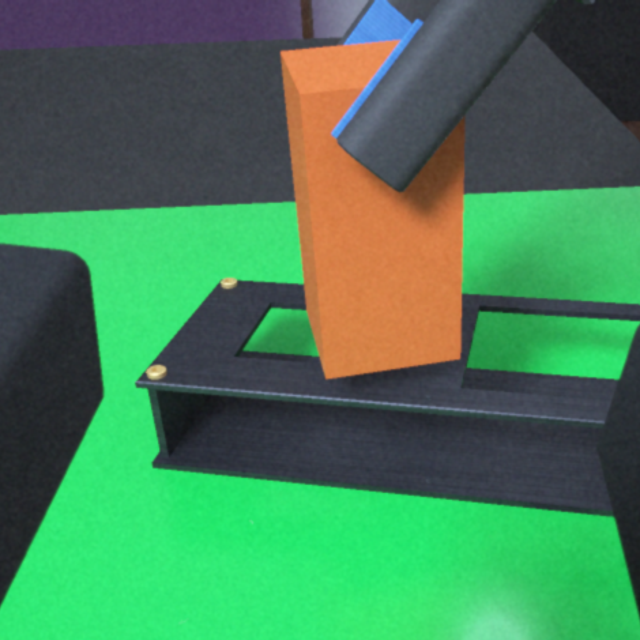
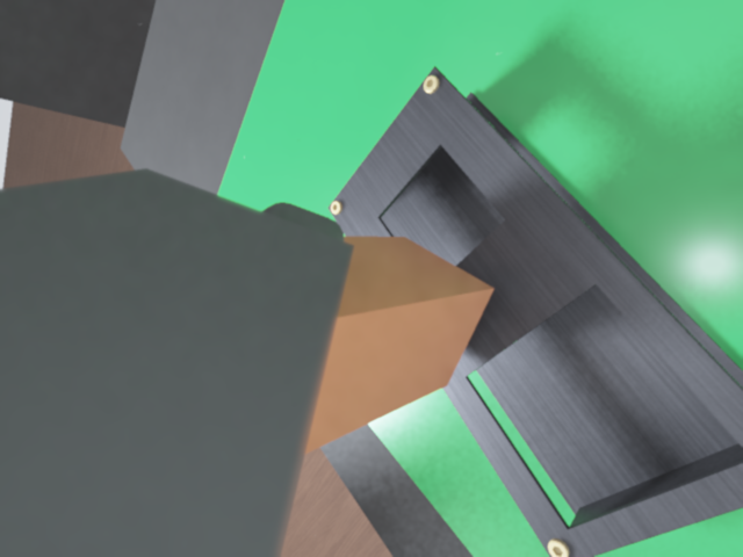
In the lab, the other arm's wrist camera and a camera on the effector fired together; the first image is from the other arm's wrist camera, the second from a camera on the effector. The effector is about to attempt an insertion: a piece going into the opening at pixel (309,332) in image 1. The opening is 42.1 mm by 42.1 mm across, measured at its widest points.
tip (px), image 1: [379, 333]
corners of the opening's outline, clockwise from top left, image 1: [270, 302], [379, 309], [354, 366], [233, 356]
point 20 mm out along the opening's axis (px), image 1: [305, 280]
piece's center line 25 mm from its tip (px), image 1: [376, 263]
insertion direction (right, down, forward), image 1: [0.03, 0.85, 0.53]
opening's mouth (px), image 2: [434, 218]
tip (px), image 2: [425, 309]
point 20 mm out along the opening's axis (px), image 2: [406, 213]
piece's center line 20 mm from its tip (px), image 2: [392, 316]
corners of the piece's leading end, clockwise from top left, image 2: [404, 236], [494, 288], [447, 385], [371, 325]
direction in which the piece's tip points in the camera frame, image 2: [0.67, -0.07, 0.74]
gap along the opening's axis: 12 mm
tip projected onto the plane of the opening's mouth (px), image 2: [441, 306]
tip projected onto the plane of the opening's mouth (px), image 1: [380, 366]
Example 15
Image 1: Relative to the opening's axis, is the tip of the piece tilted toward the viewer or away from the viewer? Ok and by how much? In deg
4° away
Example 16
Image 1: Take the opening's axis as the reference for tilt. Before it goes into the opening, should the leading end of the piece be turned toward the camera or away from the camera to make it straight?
toward
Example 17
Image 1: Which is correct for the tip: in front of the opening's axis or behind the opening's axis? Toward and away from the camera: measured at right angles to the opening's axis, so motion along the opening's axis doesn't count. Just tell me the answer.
in front
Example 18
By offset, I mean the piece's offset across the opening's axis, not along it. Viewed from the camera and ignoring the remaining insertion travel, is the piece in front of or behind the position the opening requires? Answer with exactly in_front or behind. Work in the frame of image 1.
in_front
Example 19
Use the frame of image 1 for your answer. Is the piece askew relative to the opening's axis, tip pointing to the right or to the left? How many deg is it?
1° right
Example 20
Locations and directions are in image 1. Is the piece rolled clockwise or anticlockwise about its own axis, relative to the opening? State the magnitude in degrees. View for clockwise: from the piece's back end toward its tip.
23° anticlockwise
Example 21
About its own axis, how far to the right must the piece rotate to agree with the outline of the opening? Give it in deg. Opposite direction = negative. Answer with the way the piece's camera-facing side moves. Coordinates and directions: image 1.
-23
